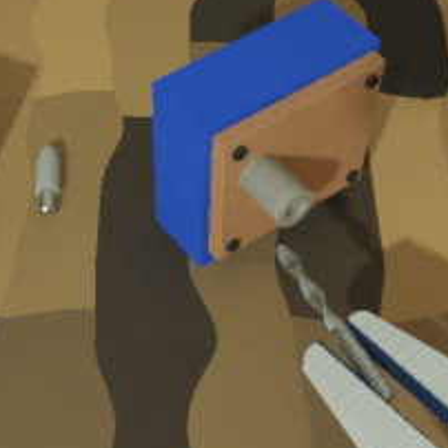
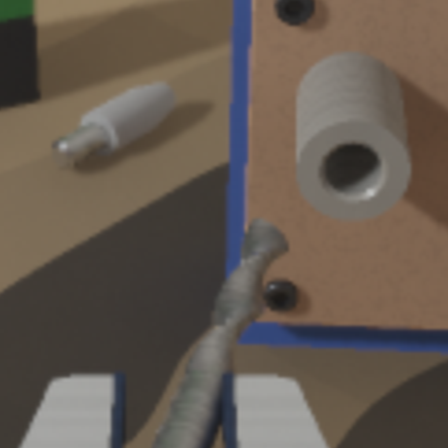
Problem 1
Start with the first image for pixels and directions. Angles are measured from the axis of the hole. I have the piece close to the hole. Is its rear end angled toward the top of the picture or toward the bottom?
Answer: Bottom
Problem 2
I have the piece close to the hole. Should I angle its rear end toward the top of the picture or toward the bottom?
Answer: Top
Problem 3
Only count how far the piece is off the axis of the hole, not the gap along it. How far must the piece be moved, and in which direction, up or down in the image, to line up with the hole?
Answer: 11.4 mm up
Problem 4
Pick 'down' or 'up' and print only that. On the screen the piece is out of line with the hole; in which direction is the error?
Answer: down
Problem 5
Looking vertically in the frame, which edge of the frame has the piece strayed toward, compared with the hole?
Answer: The bottom edge
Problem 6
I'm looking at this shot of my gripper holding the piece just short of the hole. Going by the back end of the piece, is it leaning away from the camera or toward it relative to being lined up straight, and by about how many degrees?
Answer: Toward the camera, 6°
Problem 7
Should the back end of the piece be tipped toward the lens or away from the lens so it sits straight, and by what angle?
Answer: Away from the lens, 6°
